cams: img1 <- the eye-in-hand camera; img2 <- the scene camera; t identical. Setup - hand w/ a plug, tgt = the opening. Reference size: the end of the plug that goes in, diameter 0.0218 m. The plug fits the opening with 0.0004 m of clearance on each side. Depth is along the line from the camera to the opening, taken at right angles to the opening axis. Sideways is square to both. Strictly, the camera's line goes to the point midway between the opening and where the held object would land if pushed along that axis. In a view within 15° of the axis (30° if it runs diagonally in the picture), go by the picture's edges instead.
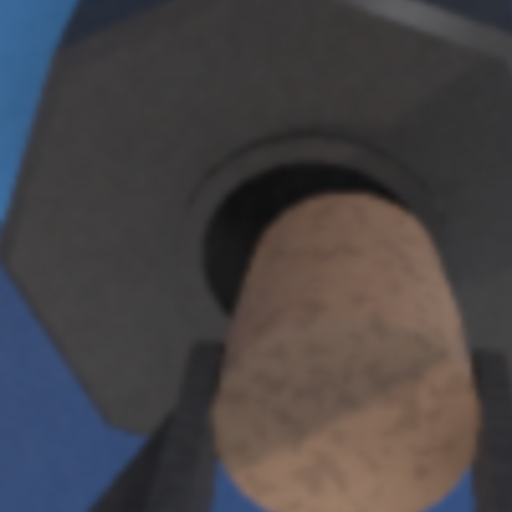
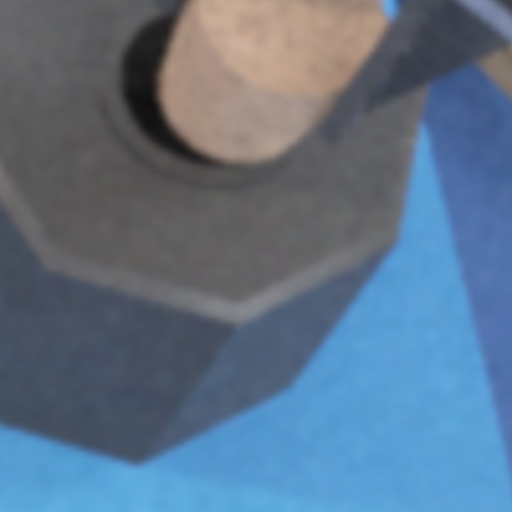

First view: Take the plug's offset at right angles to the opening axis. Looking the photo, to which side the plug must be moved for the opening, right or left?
Left
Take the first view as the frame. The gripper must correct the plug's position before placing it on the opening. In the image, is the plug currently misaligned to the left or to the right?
To the right
